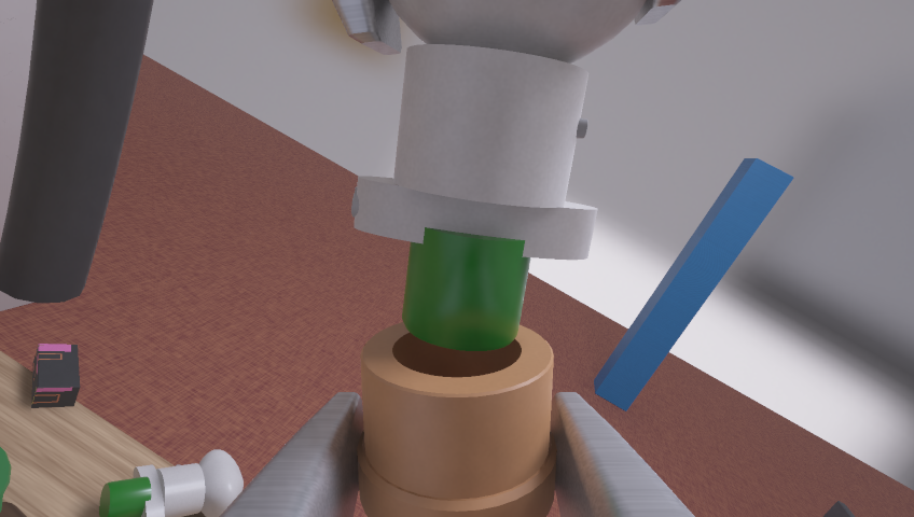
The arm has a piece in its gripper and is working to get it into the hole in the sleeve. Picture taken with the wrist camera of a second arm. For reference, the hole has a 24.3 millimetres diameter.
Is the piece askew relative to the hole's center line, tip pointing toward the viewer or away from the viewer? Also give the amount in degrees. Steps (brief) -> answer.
If it were straight, the piece would be seen about 68° from end-on
It's seen about 68° from end-on
Its back end leans 68 - 68 = 0°
=> 0°
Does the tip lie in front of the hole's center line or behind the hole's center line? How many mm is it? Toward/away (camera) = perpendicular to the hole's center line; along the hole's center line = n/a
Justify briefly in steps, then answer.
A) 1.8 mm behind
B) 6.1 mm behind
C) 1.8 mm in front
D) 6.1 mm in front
Tip at [459, 327], hole at [457, 347]
Gap along the axis ≈ 1.6 mm
Pushed straight in, it lands at [459, 334]
Its miss has a component of 12.5 px away from the viewer
Scale that way ≈ 2.05 px/mm
Offset = 12.5 / 2.05 = 6.1 mm
=> B
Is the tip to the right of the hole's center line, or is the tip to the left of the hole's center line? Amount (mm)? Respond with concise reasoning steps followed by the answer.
Tip at [459, 327], hole at [457, 347]
Gap along the axis ≈ 1.6 mm
Pushed straight in, it lands at [459, 334]
Its miss has a component of 2.3 px to the right
Scale that way ≈ 5.13 px/mm
Offset = 2.3 / 5.13 = 0.4 mm
=> 0.4 mm right
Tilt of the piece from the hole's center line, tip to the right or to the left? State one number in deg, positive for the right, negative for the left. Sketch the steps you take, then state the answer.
Tip at [459, 327]
50 mm back along its center line: [497, 63]
If it were straight, that would be at [459, 60]
The difference has a component of 37.7 px to the right
At about 5.68 px/mm, that's 37.7 / 5.68 = 6.6 mm
Its back end leans asin(6.6 / 50) = 8° that way, so its tip points to the left
=> -8
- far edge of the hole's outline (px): [457, 323]
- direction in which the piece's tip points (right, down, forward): [-0.13, 0.96, 0.24]
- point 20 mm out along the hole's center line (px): [457, 243]
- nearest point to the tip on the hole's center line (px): [457, 339]
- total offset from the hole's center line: 6.1 mm
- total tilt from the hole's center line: 8°
